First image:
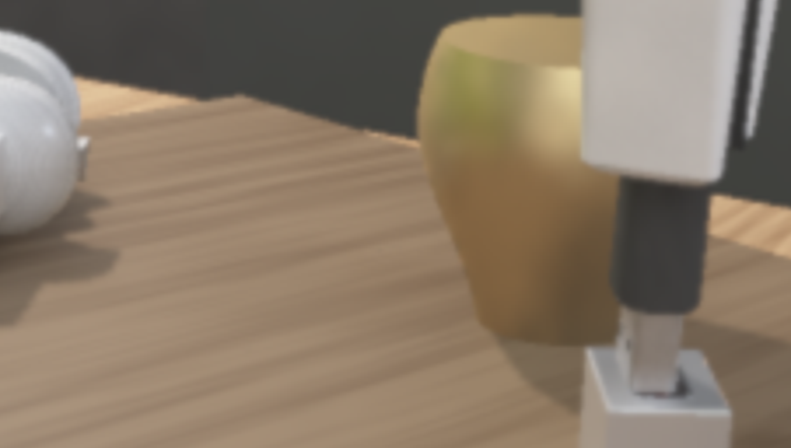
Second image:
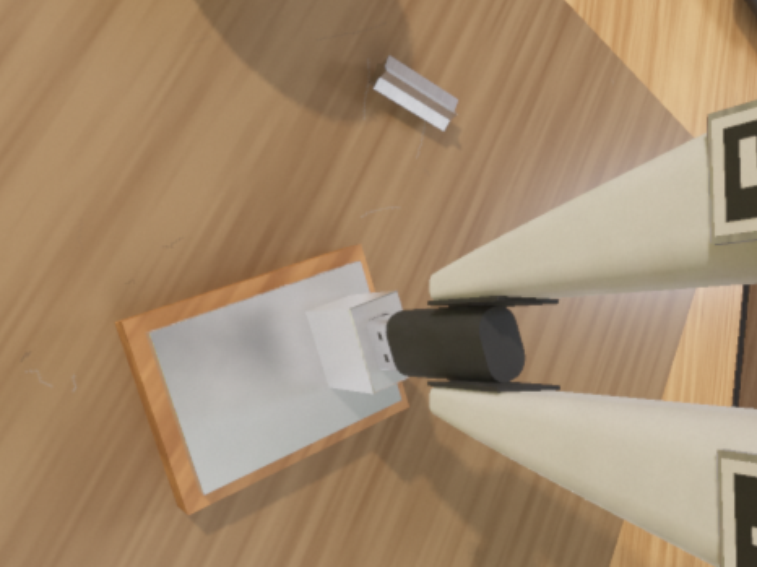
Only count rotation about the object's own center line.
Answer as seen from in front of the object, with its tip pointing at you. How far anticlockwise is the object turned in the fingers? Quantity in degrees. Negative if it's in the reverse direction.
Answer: -20.0

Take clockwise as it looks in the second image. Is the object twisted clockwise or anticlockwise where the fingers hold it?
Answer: Anticlockwise

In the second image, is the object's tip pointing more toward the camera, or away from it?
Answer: Away

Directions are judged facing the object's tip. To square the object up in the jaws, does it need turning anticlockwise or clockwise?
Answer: Anticlockwise
